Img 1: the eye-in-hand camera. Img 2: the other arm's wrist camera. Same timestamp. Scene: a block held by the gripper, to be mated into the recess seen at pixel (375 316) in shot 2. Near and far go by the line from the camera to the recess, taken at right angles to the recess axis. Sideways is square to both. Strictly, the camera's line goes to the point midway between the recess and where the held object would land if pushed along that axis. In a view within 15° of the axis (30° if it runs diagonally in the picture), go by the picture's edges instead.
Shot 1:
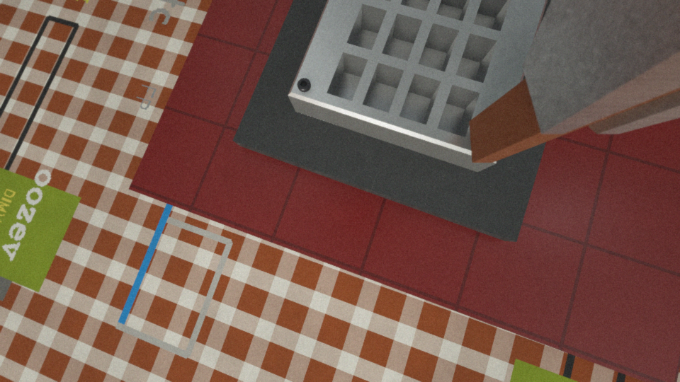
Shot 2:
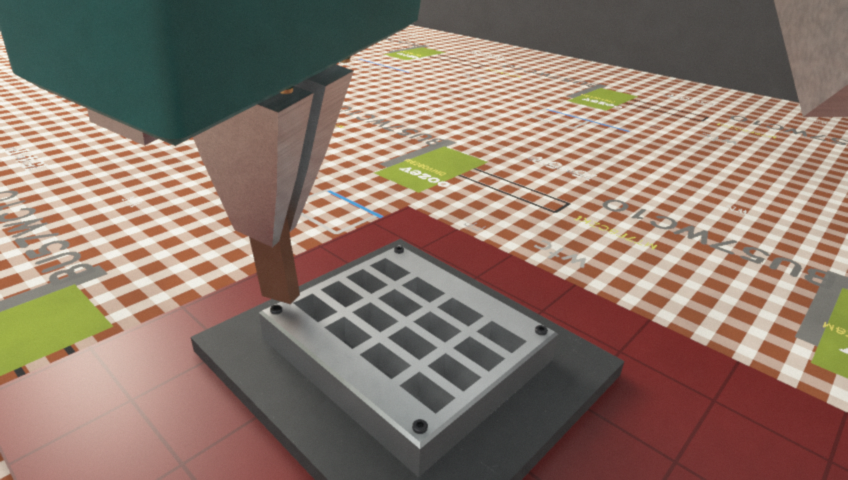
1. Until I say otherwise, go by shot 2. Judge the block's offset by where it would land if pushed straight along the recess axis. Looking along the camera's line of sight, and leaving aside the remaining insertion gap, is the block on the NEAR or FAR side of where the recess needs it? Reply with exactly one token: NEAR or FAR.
FAR

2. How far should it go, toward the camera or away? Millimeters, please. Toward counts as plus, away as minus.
+14.3 mm

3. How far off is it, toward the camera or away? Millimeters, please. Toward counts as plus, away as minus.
-14.3 mm

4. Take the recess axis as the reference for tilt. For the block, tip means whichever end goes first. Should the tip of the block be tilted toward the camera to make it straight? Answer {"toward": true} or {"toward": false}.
{"toward": true}

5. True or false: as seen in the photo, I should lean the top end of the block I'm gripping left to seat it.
False

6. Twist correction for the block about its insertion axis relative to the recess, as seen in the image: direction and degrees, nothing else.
clockwise 21°

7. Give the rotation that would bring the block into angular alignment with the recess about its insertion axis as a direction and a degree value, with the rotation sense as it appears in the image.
clockwise 21 deg

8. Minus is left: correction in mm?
40.2 mm

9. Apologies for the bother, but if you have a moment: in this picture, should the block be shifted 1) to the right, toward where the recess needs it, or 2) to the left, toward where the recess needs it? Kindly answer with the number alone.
1

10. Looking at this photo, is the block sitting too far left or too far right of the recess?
It's sitting too far left.
